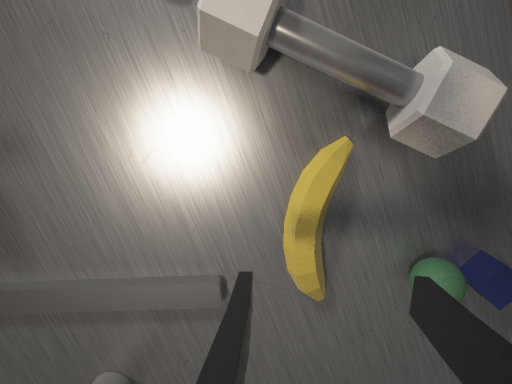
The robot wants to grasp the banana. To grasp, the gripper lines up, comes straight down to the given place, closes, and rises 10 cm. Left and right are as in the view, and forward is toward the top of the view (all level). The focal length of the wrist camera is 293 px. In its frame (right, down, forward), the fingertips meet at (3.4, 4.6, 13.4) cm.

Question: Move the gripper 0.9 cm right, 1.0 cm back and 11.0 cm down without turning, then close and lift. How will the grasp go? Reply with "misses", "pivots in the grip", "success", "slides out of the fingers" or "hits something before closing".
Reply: success

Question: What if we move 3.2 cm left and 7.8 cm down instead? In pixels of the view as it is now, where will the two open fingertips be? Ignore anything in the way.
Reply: (213, 230) and (313, 232)

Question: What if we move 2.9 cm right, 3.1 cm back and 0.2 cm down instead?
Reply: (311, 347) and (462, 352)
